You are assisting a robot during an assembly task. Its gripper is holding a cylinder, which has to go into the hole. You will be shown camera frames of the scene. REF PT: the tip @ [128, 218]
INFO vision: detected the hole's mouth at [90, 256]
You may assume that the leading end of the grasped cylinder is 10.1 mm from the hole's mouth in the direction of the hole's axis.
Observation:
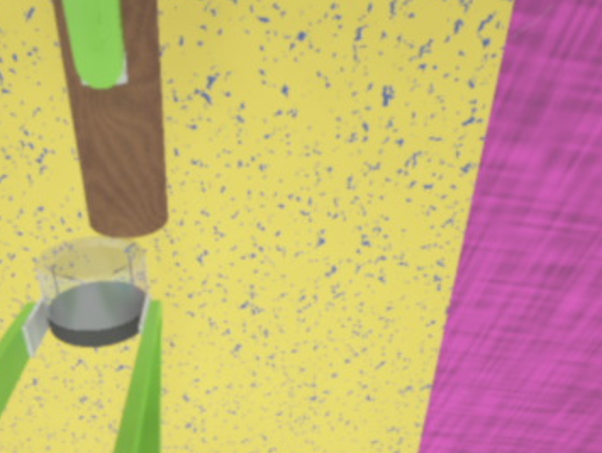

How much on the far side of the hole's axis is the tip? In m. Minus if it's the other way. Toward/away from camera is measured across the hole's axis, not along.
0.001

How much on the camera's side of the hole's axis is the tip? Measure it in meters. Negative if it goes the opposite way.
-0.001

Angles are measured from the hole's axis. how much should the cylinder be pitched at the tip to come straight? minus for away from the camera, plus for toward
+7°

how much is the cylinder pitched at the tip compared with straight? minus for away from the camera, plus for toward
-7°
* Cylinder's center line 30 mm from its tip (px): [117, 116]
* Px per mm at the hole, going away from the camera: 1.3
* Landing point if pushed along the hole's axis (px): [132, 249]
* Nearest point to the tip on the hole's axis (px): [84, 225]
